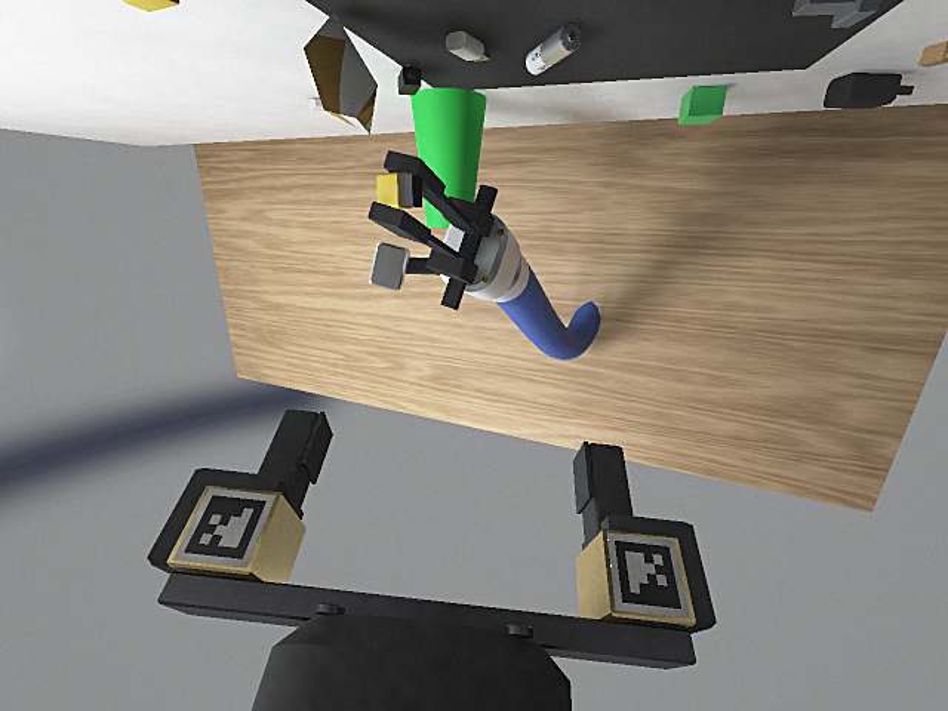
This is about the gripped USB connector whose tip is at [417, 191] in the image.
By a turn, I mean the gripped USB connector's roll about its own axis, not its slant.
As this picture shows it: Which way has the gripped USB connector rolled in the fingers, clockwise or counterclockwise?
Counterclockwise

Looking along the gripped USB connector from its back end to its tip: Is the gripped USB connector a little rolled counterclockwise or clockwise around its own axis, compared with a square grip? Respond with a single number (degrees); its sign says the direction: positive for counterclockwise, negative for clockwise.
-22

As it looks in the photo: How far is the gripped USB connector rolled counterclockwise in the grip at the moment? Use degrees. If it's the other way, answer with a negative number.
22

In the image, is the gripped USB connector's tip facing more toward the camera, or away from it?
Toward
